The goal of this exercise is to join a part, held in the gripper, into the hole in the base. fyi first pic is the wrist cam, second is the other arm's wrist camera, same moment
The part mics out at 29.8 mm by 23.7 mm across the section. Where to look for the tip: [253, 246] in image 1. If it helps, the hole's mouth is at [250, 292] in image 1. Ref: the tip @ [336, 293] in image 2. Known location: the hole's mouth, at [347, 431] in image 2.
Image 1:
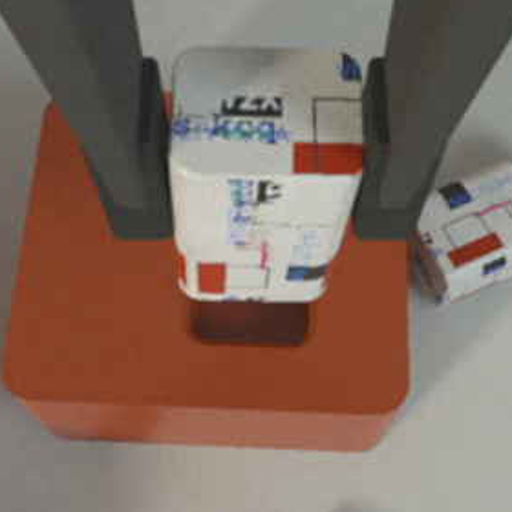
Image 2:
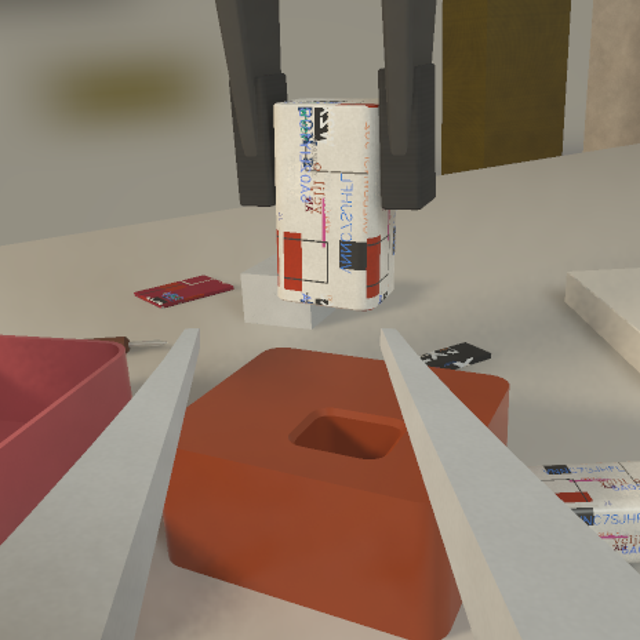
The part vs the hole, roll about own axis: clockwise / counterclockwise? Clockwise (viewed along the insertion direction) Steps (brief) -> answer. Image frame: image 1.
Across its tip, its midline runs from [182, 244] to [323, 247]
Matched to the hole, that would run from [183, 241] to [323, 250]
So it's rolled about 2° counterclockwise
So: counterclockwise
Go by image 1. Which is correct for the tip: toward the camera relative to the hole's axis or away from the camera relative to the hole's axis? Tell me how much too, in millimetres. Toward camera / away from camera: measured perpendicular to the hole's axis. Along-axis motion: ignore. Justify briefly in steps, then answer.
Image 1: tip at [253, 246], hole at [250, 292]
Image 2: tip at [336, 293], hole at [347, 431]
Let g be the gap along the axis, d the offset away from image 1's camera, and s the offset to the right in image 1
s ≈ 0.9 mm
In image 1 it looks 9.5 mm out along the axis: 0.34 g + 0.94 d - 0.01 s = 9.5
In image 2 it looks 39.9 mm out along the axis: 0.88 g + 0.44 d - 0.16 s = 39.9
Solving: g = 49.4 mm, d = -7.7 mm
So: 7.7 mm toward
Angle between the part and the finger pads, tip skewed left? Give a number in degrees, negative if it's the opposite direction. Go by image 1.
3
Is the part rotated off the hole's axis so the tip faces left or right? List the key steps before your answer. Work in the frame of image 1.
Tip at [253, 246]
50 mm back along its center line: [266, 122]
If it were straight, that would be at [250, 122]
The difference has a component of 16.1 px right
At about 6.37 px/mm, that's 16.1 / 6.37 = 2.5 mm
Its tail end leans asin(2.5 / 50) = 3° that way, so its tip points left
So: left
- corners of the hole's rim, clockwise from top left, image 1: [194, 246], [310, 251], [308, 341], [187, 336]
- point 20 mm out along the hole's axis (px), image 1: [249, 263]
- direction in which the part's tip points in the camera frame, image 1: [-0.05, 0.44, 0.90]
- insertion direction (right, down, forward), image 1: [0.00, 0.44, 0.90]
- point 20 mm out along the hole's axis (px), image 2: [345, 375]
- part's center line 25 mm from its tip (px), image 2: [336, 209]
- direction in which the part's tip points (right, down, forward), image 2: [0.02, 0.94, 0.35]
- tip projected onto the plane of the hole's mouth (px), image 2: [342, 443]
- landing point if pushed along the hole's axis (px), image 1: [255, 322]
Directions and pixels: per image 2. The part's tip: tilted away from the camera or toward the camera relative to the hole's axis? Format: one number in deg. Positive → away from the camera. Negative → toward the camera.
1
